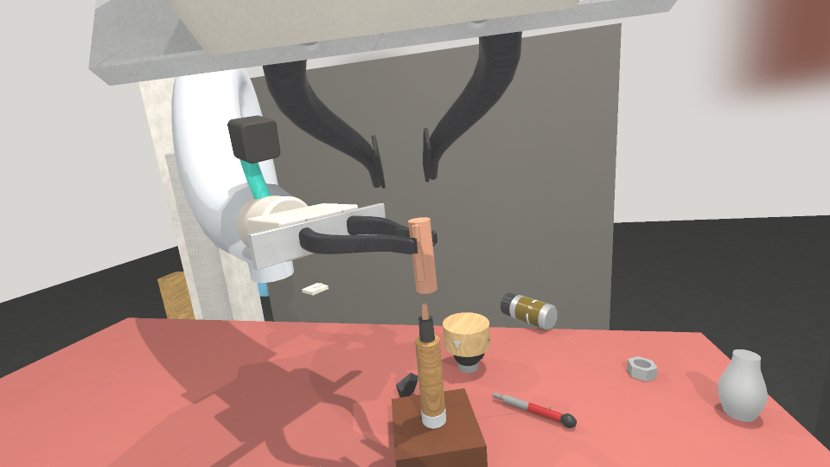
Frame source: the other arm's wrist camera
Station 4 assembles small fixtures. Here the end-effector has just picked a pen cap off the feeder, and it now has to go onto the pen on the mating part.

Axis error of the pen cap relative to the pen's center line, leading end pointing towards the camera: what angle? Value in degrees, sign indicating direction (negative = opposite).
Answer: -2
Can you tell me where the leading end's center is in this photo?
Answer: x=426, y=289
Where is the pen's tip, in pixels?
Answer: x=424, y=304
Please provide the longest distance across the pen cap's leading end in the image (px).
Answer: 21
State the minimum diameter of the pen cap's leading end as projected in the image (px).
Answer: 9
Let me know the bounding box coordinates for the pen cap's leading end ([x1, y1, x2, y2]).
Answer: [416, 285, 437, 294]
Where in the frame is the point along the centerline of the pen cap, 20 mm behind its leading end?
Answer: x=423, y=259
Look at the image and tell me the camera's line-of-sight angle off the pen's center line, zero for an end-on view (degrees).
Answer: 66
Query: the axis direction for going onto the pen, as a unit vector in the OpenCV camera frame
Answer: [0.08, 0.97, 0.22]
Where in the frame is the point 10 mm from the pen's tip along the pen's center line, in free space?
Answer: x=423, y=289
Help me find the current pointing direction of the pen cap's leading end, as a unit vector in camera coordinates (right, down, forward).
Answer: [0.11, 0.96, 0.25]
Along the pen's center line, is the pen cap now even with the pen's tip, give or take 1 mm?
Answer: no
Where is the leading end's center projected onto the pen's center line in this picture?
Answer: x=423, y=288
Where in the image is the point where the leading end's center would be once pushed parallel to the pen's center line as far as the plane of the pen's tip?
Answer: x=428, y=305
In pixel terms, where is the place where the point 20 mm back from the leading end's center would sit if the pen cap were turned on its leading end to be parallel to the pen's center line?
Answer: x=424, y=259
